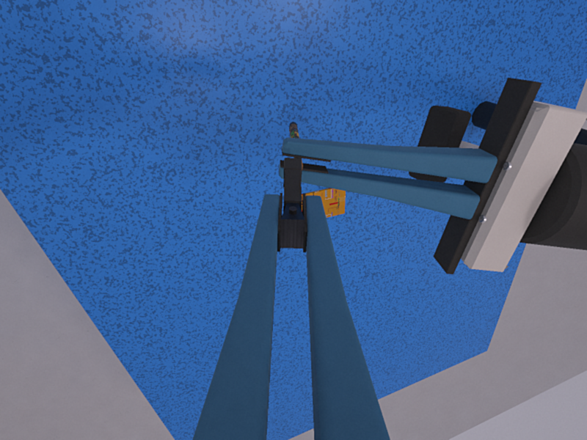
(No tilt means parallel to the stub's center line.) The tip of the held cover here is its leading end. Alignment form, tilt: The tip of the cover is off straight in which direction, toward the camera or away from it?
The tip is off straight by 8° toward the camera.

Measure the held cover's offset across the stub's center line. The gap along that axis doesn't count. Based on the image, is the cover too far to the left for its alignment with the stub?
Yes

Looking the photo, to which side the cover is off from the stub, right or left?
Left

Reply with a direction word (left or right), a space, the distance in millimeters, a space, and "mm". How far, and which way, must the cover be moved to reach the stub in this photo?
right 3.5 mm

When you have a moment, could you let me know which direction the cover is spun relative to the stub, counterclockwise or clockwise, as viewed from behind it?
Counterclockwise

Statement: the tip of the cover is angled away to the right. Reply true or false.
true

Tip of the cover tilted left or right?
Right

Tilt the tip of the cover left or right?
Left

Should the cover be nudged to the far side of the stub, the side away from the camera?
Yes

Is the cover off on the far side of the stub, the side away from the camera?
No
